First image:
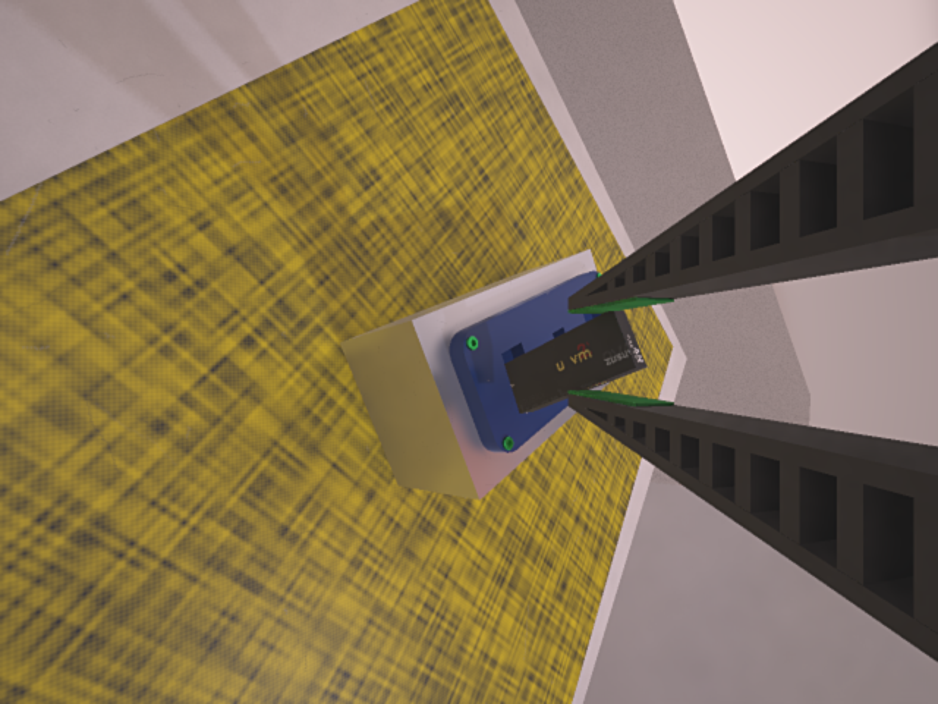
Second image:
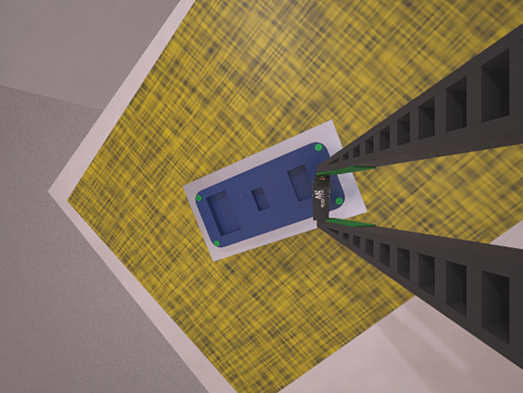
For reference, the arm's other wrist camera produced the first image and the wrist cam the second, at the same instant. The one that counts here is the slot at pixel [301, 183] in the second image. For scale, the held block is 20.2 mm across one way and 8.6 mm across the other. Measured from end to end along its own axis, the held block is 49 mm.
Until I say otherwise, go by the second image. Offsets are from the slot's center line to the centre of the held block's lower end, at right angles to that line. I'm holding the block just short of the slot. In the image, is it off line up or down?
up
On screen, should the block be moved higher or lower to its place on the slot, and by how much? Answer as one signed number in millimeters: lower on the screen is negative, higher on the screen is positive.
-5.8 mm
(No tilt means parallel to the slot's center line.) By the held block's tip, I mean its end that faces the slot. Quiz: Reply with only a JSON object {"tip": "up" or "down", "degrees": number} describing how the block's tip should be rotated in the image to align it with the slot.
{"tip": "down", "degrees": 15}
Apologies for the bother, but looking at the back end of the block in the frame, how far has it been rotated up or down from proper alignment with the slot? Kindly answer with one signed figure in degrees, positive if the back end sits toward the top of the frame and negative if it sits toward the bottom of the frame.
-15°
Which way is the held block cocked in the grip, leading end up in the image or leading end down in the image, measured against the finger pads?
Up
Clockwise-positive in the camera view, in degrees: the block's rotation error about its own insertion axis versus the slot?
21°
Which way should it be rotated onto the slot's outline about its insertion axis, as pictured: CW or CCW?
CCW
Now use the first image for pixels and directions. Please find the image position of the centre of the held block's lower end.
(518, 388)
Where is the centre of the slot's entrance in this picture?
(521, 375)
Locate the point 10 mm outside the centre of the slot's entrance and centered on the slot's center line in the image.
(539, 373)
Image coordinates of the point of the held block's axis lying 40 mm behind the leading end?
(606, 348)
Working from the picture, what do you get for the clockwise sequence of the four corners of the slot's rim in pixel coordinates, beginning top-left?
(501, 353), (521, 342), (539, 396), (521, 410)
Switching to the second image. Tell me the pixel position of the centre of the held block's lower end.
(324, 177)
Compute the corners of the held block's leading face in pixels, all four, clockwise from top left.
(318, 163), (330, 163), (330, 190), (318, 190)
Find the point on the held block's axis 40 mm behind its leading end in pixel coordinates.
(321, 198)
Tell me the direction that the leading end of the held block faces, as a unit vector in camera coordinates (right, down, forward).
[0.27, -0.38, 0.88]
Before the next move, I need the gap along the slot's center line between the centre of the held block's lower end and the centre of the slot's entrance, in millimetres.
12.9 mm
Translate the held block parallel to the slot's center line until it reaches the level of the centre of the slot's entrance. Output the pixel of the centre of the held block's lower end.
(324, 176)
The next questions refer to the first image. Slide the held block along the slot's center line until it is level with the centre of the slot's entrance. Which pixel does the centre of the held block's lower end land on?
(494, 390)
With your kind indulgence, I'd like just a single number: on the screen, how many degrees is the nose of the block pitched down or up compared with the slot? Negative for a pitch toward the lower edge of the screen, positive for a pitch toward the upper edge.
-15°
